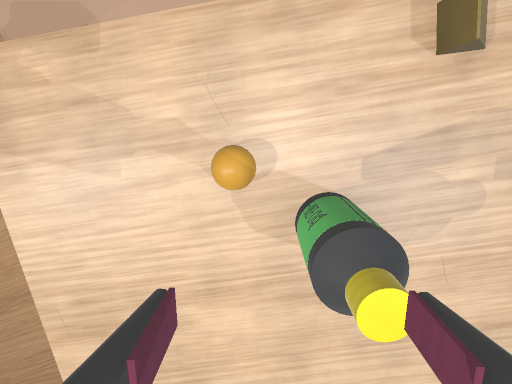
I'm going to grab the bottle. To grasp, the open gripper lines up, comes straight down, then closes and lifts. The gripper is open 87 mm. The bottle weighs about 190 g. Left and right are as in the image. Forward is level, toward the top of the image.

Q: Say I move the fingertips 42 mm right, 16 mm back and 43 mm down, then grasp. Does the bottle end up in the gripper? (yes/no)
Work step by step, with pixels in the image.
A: Open fingertips: (278, 285) and (443, 287)
Their height above the table: 107 mm
Way in: clear.
The fingers overlap it by 23 mm from their tips.
Width at the pads: 29 mm
Once gripped, the pads press on it about 20° from head-on.
Weight: about 190 g
Center of mass: (343, 248), 1 mm horizontally from the middle of where it's gripped
The pads can hold that.
Answer: yes

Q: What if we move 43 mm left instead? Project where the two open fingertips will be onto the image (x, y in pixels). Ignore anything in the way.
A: (67, 304) and (291, 307)

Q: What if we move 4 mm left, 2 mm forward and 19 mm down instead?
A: (179, 276) and (375, 278)
